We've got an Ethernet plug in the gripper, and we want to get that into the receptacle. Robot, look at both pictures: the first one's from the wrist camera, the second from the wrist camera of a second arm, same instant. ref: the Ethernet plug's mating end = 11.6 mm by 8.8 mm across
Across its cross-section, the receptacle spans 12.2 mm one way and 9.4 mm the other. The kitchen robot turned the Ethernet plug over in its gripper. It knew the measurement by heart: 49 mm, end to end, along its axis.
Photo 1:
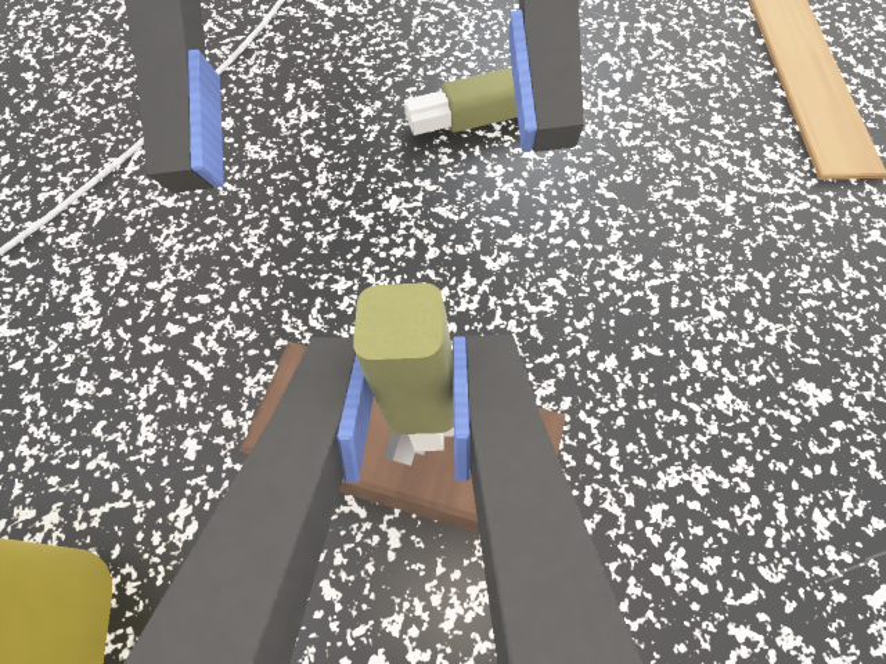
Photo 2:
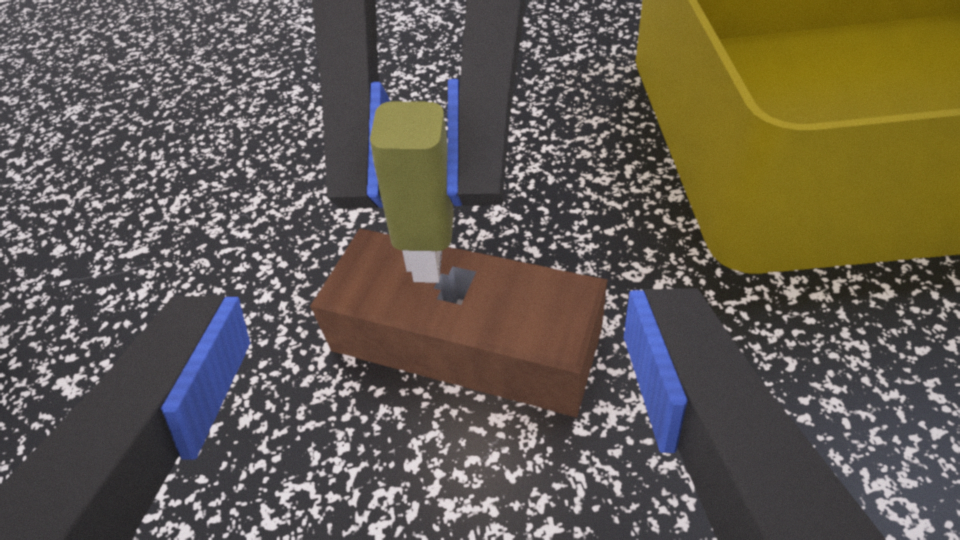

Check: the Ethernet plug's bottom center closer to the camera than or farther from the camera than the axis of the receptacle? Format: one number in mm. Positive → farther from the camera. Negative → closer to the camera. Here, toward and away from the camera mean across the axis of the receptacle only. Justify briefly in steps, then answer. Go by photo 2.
Photo 2: bottom at [428, 264], receptacle at [456, 285]
Photo 1: bottom at [429, 426], receptacle at [404, 437]
Let g be the gap along the axis, d the offset away from photo 2's camera, and s the offset to the right in photo 2
s ≈ -6.4 mm
In photo 2 it looks 6.6 mm out along the axis: 0.64 g + 0.77 d + 0.02 s = 6.6
In photo 1 it looks 0.5 mm out along the axis: 0.27 g - 0.96 d + 0.08 s = 0.5
Solving: g = 8.8 mm, d = 1.4 mm
Answer: 1.4
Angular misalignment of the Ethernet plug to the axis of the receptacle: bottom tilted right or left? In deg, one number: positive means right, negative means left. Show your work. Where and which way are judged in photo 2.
Bottom at [428, 264]
30 mm back along its center line: [416, 187]
If it were straight, that would be at [409, 179]
The difference has a component of 5.4 px right
At about 4.39 px/mm, that's 5.4 / 4.39 = 1.2 mm
Its top leans asin(1.2 / 30) = 2° that way, so its bottom points left
Answer: -2
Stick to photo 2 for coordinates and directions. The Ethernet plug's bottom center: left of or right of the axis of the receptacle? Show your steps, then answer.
Bottom at [428, 264], receptacle at [456, 285]
Gap along the axis ≈ 8.9 mm
Pushed straight in, it lands at [433, 285]
Its miss has a component of 23.4 px left
Scale that way ≈ 3.64 px/mm
Offset = 23.4 / 3.64 = 6.4 mm
Answer: left
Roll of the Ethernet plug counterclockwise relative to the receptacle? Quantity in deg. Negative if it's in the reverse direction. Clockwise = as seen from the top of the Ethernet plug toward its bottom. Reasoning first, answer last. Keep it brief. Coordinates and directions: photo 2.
Across its bottom, its midline runs from [411, 264] to [444, 265]
Matched to the receptacle, that would run from [413, 260] to [443, 269]
So it's rolled about 16° counterclockwise
Answer: 16
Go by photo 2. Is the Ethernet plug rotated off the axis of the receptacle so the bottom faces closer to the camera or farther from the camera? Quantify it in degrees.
farther, 6 degrees
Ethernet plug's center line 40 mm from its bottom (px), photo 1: [406, 345]
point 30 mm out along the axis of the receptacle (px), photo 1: [392, 399]
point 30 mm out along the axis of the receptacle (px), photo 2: [442, 206]
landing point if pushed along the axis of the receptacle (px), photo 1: [431, 436]
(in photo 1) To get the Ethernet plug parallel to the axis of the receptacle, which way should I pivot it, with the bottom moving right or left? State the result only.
left
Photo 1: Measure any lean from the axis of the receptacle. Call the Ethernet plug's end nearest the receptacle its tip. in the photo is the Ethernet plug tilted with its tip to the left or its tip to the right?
right
